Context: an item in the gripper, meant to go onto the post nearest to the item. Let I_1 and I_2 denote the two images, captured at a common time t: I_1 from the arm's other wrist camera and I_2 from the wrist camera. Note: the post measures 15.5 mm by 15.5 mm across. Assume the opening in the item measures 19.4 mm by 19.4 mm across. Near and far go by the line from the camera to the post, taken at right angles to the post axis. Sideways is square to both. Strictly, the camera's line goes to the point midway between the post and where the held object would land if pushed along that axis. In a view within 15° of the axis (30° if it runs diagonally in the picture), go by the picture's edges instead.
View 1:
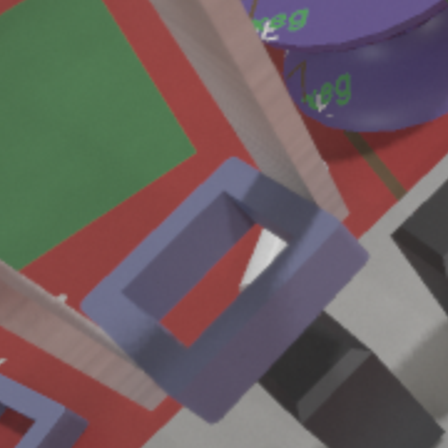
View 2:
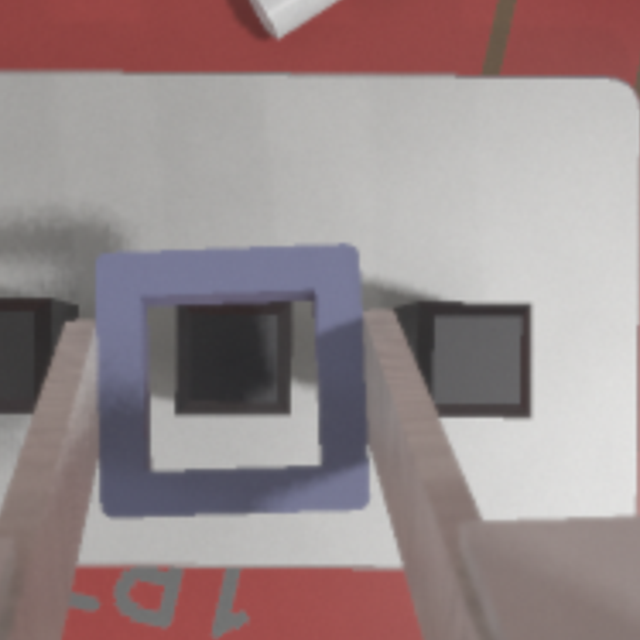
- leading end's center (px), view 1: [241, 296]
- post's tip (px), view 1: [303, 356]
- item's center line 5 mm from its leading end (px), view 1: [218, 276]
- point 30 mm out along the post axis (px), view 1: [194, 251]
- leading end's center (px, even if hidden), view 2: [233, 386]
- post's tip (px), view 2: [233, 357]
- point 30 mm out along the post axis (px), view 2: [234, 359]
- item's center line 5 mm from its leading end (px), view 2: [231, 382]
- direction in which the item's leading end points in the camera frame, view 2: [0.03, 0.12, 0.99]
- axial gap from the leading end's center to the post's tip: 21 mm
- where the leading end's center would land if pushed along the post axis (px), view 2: [232, 381]
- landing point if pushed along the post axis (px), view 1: [314, 367]
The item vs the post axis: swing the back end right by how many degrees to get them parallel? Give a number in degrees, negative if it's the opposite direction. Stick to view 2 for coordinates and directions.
2
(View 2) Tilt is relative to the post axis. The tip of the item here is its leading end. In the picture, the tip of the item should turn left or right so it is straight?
left
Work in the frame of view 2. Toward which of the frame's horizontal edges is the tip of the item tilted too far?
Toward the bottom edge
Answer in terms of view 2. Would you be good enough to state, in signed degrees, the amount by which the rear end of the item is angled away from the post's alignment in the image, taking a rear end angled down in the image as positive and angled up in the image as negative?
-7°
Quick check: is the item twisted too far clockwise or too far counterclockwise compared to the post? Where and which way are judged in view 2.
counterclockwise
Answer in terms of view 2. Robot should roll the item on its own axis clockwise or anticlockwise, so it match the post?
clockwise
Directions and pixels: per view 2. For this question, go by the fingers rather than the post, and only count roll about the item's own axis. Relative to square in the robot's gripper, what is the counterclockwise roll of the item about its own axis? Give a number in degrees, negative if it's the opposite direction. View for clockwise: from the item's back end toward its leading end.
0
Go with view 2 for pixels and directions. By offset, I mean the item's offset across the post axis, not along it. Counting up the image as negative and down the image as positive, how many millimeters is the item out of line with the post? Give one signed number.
+3 mm
